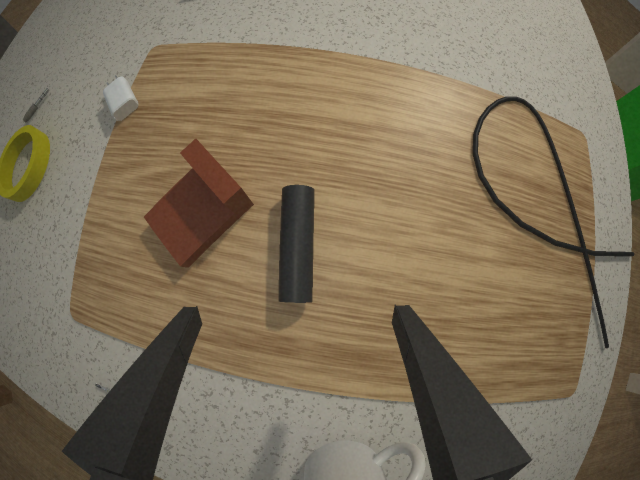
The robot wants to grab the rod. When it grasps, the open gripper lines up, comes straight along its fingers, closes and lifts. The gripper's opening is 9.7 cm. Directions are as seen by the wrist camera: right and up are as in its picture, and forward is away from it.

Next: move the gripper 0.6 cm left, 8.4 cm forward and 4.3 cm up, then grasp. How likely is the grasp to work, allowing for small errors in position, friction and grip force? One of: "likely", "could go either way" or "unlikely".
could go either way
